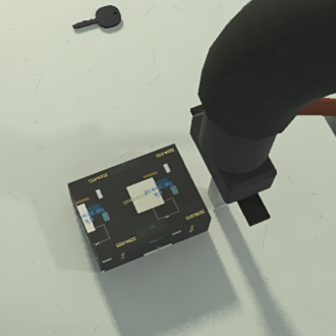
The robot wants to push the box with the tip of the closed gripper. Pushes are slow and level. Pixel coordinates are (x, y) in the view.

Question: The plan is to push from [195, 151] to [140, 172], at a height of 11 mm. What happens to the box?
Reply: It slides, and turns counterclockwise by about 20° (seen from above).
